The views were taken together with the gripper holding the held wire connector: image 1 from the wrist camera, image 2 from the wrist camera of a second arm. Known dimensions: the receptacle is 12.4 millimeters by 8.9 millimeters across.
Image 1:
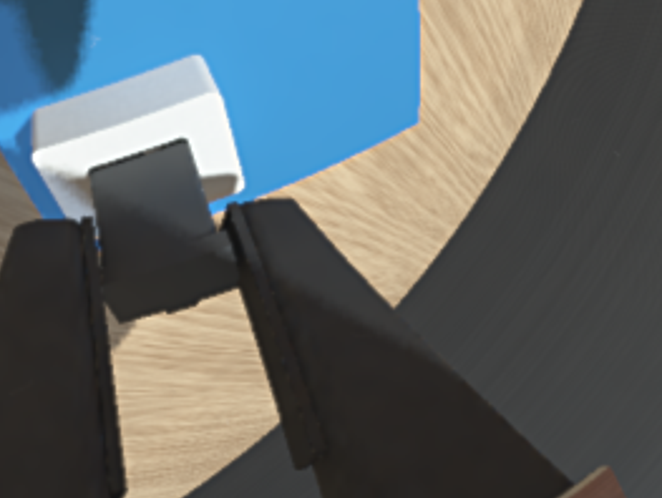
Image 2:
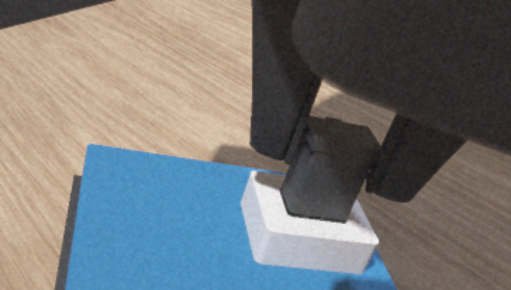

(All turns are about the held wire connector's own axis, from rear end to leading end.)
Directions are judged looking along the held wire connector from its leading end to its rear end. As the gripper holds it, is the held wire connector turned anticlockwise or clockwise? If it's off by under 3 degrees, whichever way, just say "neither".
Clockwise

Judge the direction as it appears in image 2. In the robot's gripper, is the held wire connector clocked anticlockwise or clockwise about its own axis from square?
Anticlockwise

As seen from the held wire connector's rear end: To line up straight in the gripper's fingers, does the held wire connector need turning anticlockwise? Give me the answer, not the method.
No

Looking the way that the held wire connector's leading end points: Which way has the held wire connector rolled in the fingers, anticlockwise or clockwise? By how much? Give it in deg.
21 degrees anticlockwise
